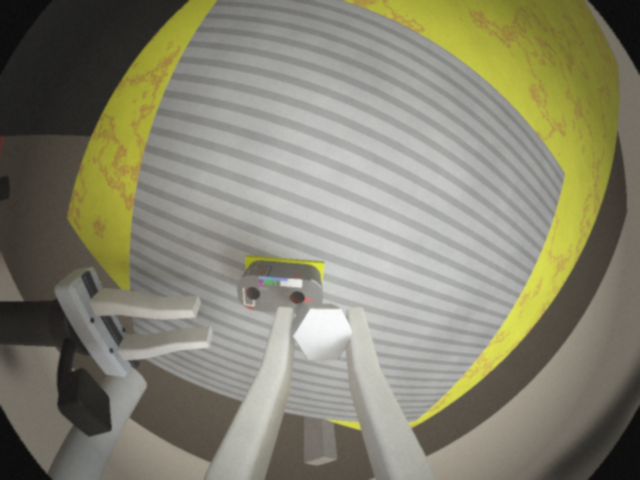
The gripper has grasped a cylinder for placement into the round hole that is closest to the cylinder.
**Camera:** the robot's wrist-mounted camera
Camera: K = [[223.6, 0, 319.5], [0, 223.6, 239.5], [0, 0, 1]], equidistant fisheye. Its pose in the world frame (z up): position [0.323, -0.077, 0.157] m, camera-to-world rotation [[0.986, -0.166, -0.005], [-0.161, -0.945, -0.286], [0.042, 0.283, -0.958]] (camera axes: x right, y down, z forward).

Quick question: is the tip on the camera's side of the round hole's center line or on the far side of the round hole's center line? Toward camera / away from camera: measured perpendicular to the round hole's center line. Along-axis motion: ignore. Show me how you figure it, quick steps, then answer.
Tip at [300, 309], round hole at [297, 297]
Gap along the axis ≈ 11.5 mm
Pushed straight in, it lands at [301, 299]
Its miss has a component of 1.8 px away from the camera
Scale that way ≈ 1.29 px/mm
Offset = 1.8 / 1.29 = 1.4 mm
Answer: far side

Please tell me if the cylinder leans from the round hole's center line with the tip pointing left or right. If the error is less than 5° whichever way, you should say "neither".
left

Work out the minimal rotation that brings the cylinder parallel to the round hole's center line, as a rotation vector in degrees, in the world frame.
[22, -15, 0]

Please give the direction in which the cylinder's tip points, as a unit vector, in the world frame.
[-0.26, -0.37, -0.89]

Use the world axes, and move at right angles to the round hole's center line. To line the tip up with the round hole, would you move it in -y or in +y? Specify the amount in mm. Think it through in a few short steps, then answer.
Move right ≈ -2.8 mm, along [0.96, -0.26, 0.00]
Move away from the camera ≈ -1.4 mm, along [-0.26, -0.96, 0.00]
y: -2.8 × -0.26 + -1.4 × -0.96 = 2.1 mm
Answer: +y, 2.1 mm

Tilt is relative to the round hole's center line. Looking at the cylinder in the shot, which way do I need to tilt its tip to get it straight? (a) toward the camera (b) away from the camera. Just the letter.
a

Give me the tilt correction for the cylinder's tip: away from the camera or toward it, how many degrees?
Toward the camera, 25°

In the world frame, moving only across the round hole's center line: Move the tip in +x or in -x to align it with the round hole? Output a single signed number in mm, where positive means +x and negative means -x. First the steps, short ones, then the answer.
Move right ≈ -2.8 mm, along [0.96, -0.26, 0.00]
Move away from the camera ≈ -1.4 mm, along [-0.26, -0.96, 0.00]
x: -2.8 × 0.96 + -1.4 × -0.26 = -2.3 mm
Answer: -2.3

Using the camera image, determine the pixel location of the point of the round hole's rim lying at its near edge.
[297, 291]

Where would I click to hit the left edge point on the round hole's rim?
[289, 297]

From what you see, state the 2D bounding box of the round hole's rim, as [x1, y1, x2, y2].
[289, 291, 304, 304]

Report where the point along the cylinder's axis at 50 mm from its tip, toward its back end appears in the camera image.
[319, 330]

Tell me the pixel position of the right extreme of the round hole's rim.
[304, 298]

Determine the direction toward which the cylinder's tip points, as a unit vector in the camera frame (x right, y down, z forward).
[-0.23, 0.14, 0.96]

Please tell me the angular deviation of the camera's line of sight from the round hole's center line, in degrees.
31°
